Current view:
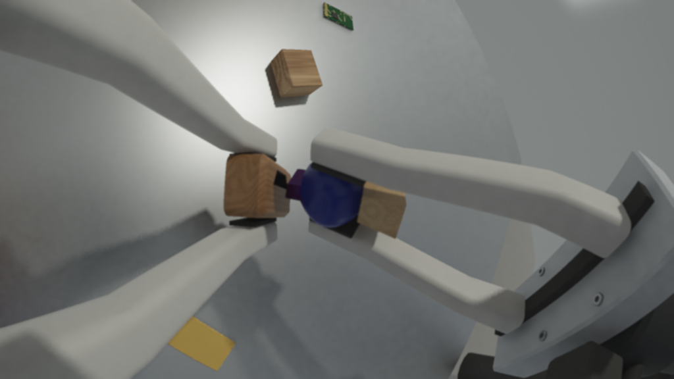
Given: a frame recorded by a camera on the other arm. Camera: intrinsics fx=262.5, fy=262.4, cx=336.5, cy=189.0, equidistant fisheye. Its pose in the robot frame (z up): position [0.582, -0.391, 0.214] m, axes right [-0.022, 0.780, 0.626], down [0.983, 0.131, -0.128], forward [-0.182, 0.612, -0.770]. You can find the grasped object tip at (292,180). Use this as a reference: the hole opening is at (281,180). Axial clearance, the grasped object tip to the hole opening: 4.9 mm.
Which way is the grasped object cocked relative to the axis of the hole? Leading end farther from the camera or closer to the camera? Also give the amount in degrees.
1° farther
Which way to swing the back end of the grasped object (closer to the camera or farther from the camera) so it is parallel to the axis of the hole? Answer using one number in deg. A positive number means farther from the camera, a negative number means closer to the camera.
1
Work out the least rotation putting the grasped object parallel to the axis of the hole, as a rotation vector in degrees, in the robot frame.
[1, -7, 7]
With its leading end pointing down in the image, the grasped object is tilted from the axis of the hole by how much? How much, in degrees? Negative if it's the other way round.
-10
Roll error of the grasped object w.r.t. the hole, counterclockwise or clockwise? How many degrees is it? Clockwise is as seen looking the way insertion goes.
35° counterclockwise
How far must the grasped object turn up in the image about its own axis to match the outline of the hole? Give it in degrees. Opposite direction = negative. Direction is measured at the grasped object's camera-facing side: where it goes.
35
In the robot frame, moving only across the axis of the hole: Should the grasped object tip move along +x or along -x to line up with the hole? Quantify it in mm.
0.1 mm -x
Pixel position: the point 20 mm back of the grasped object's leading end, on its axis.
(338,189)
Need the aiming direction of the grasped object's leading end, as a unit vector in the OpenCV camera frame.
[-0.98, -0.18, 0.07]
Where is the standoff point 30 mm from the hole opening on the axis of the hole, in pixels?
(351,180)
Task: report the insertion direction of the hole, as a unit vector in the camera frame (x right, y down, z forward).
[-1.00, -0.01, 0.06]
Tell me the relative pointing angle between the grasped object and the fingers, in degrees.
16
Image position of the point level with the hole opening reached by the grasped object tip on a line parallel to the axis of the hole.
(281,180)
